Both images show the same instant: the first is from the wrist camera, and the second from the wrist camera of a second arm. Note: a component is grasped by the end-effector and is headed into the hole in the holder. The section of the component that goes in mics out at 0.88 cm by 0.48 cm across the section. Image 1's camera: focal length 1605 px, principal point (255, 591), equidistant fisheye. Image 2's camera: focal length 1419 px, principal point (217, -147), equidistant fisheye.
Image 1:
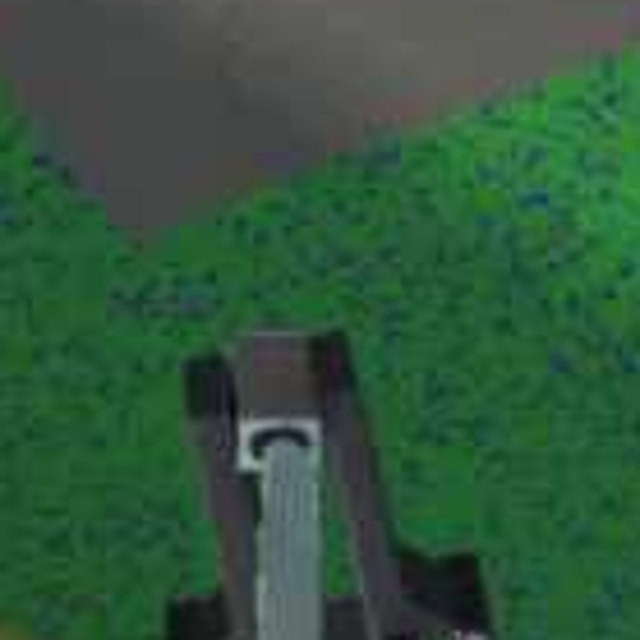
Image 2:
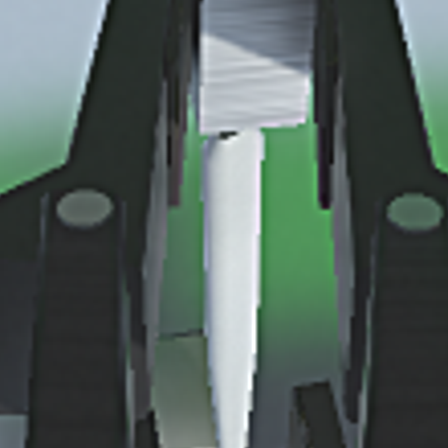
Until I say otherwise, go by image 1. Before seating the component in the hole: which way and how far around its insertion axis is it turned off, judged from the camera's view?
clockwise 25.0°
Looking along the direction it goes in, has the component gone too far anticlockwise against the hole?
No
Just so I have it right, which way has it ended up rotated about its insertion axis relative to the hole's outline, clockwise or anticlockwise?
Clockwise
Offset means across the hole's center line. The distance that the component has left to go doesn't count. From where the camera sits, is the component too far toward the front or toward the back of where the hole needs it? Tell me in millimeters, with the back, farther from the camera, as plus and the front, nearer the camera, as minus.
-1.1 mm
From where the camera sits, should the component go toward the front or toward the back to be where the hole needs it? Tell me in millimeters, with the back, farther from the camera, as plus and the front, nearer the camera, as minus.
+1.1 mm
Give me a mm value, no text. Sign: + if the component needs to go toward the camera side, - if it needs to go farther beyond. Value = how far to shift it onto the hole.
-1.1
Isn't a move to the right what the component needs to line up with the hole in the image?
No
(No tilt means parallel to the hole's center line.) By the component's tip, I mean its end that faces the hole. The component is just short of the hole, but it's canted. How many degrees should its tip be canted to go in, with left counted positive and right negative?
+2.4°
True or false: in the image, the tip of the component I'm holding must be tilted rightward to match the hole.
False
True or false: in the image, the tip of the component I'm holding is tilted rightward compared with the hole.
True
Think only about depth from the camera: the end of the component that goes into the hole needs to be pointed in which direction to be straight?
Toward the camera
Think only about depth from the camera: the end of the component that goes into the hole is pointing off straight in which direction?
Away from the camera
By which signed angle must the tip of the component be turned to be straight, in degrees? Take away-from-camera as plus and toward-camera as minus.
-9.1°
